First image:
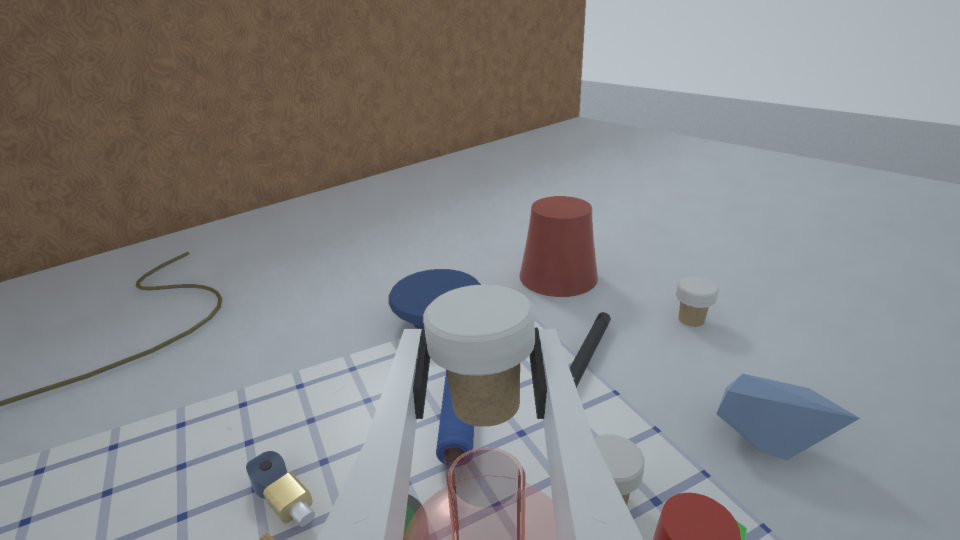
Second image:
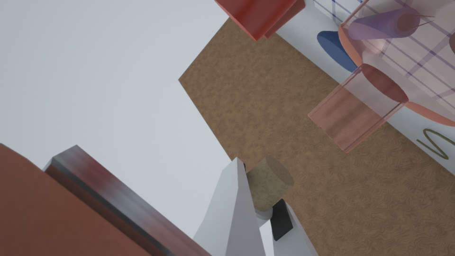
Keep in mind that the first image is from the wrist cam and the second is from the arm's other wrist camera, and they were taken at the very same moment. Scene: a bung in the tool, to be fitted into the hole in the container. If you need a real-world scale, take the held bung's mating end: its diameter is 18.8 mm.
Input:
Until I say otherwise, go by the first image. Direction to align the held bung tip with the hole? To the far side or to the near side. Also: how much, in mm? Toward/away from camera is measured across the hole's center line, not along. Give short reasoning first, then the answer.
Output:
The first image: tip at (486, 403), hole at (486, 477)
The second image: tip at (280, 170), hole at (326, 133)
Let g be the gap along the axis, d the offset away from the first image's camera, and s the offset to the right in the first image
s ≈ 0.8 mm
In the first image it looks 17.7 mm out along the axis: 0.64 g + 0.77 d = 17.7
In the second image it looks 25.5 mm out along the axis: 1.0 g - 0.02 d + 0.01 s = 25.5
Solving: g = 25.5 mm, d = 1.8 mm
Final answer: near side, 1.8 mm
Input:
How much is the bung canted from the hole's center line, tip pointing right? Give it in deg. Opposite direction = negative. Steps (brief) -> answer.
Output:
Tip at (486, 403)
20 mm back along its center line: (480, 337)
If it were straight, that would be at (484, 340)
The difference has a component of 3.2 px left
At about 4.14 px/mm, that's 3.2 / 4.14 = 0.8 mm
Its rear end leans asin(0.8 / 20) = 2° that way, so its tip points right
Final answer: 2
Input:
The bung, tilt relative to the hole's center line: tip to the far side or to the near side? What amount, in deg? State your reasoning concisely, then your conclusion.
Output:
Tip at (486, 403)
20 mm back along its center line: (480, 337)
If it were straight, that would be at (484, 340)
The difference has a component of 3.5 px to the far side
At about 2.48 px/mm, that's 3.5 / 2.48 = 1.4 mm
Its rear end leans asin(1.4 / 20) = 4° that way, so its tip points to the near side
Final answer: near side, 4°
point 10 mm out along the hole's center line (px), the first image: (485, 451)
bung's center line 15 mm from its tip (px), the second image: (257, 190)
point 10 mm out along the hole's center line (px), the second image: (308, 149)
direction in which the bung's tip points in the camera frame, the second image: [0.63, -0.70, -0.35]
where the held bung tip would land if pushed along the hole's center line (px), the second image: (323, 131)
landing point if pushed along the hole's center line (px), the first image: (488, 471)
